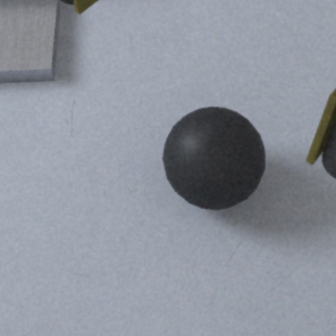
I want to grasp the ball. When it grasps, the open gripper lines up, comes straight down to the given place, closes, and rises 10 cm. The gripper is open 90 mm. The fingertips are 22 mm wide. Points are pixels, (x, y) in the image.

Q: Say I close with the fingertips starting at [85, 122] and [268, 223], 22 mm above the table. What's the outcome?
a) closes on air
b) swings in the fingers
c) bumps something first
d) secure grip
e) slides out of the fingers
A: d
